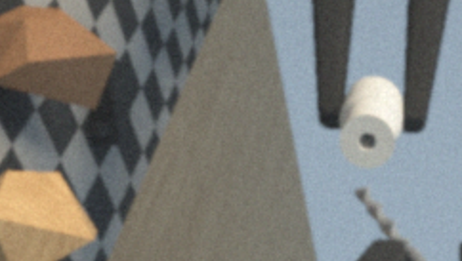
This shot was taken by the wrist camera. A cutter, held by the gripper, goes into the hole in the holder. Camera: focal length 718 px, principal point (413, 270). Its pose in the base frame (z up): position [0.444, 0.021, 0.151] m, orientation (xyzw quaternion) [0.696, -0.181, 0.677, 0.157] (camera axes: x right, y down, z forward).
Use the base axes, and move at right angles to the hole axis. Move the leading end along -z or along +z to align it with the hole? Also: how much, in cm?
+z, 0.09 cm
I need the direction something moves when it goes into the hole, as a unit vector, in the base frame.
[1.00, 0.00, -0.02]
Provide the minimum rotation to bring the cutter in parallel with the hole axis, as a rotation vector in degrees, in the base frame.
[0, -19, -2]
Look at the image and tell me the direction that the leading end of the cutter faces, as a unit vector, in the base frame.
[0.93, 0.04, -0.35]
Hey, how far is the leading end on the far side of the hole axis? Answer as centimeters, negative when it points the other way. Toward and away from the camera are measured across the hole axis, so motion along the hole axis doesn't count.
+0.69
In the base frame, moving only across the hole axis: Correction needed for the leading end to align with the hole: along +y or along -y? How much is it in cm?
+y, 0.68 cm
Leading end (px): (361, 190)
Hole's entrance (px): (367, 141)
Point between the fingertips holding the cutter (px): (432, 257)
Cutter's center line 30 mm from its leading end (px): (405, 249)
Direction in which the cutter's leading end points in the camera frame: [-0.34, -0.46, 0.82]
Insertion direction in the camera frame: [0.00, -0.46, 0.89]
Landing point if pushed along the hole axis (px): (365, 169)
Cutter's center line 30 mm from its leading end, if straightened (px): (352, 249)
